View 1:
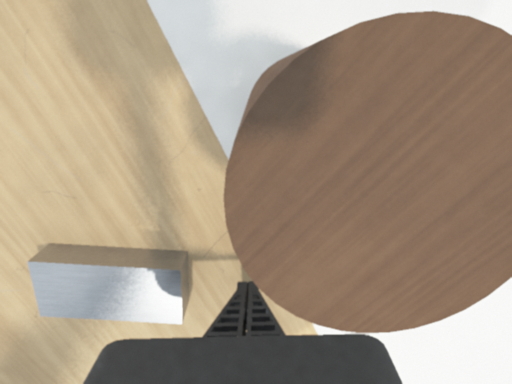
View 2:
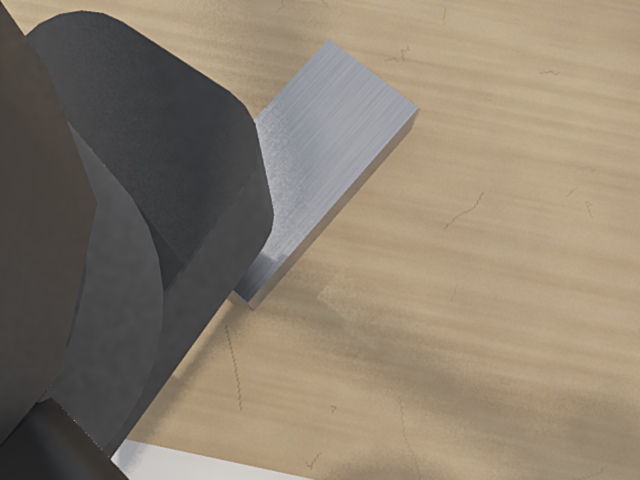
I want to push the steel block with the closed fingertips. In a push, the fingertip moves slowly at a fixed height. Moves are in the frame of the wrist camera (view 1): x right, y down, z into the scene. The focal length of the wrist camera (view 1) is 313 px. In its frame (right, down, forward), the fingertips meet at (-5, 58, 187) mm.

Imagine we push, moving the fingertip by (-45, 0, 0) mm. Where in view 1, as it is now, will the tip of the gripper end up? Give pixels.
(173, 289)

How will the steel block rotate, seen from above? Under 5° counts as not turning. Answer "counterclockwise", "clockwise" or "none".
none

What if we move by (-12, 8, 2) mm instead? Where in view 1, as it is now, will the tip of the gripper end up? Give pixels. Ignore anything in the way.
(227, 301)
